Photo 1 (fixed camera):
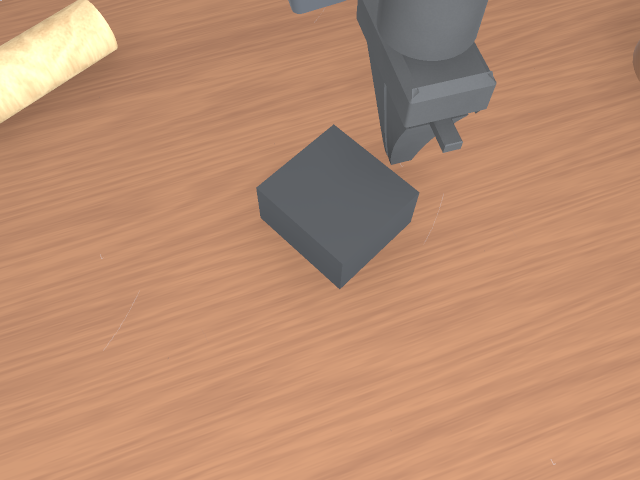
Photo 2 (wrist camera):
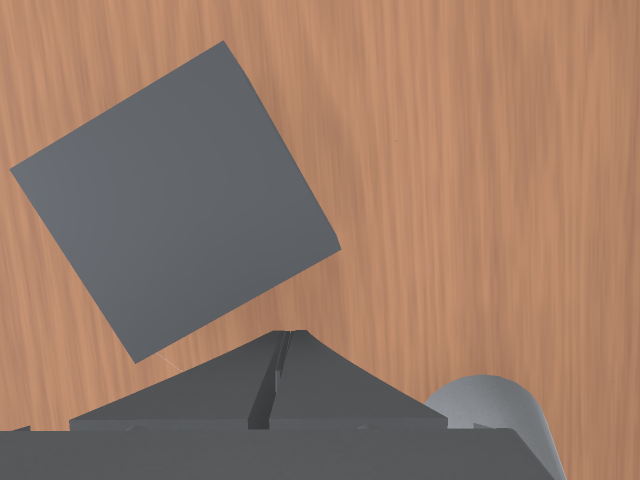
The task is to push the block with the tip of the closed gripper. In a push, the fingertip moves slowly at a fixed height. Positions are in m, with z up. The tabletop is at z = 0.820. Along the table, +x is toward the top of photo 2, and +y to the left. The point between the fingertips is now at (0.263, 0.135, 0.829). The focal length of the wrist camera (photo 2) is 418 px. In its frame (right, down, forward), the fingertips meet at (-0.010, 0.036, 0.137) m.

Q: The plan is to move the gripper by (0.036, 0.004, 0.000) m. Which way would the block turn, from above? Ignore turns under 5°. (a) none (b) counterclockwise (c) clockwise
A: b

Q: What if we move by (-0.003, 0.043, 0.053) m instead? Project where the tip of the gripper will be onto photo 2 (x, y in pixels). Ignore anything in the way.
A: (62, 459)

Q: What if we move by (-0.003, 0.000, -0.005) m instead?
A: (291, 350)

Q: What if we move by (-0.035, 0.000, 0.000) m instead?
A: (290, 447)
